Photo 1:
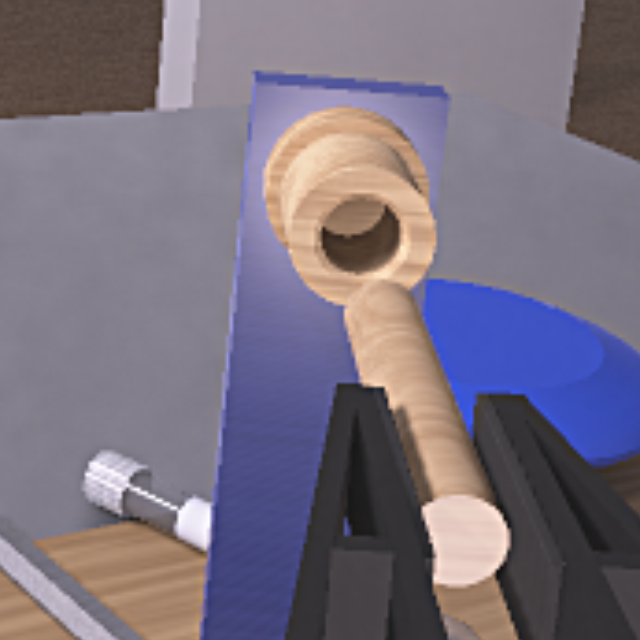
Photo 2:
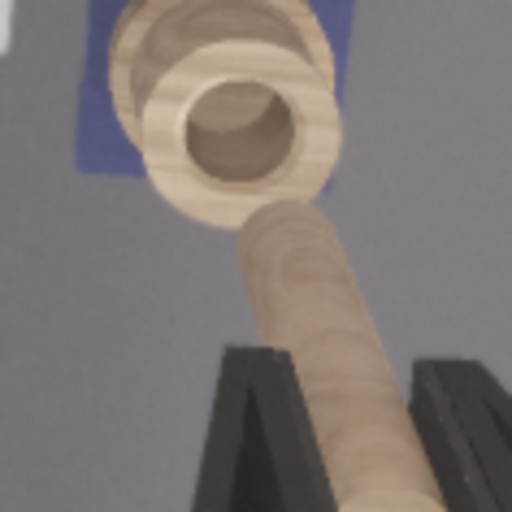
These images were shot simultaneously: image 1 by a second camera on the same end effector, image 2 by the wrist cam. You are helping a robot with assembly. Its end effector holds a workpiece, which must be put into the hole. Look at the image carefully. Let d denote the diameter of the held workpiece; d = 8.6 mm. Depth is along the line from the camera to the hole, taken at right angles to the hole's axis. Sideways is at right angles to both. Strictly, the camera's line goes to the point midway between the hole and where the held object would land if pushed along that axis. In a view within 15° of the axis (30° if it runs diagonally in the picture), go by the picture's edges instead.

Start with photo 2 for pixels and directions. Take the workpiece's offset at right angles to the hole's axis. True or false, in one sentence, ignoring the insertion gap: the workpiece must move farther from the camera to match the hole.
False, it must not move farther from the camera.
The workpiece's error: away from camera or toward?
Away from the camera.
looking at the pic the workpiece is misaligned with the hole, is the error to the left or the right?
to the right
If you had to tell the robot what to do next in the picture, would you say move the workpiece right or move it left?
I'd say move it left.
